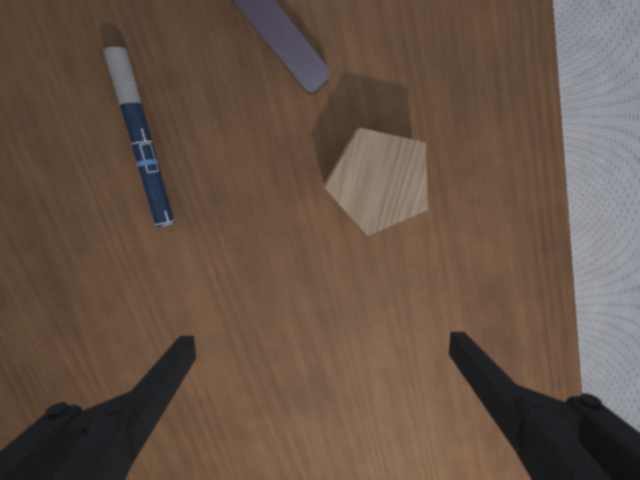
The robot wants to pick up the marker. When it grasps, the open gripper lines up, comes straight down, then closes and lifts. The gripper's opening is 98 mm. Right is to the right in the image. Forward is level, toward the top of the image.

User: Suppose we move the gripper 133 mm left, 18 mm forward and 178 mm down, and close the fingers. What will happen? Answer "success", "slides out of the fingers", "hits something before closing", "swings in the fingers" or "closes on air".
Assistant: success
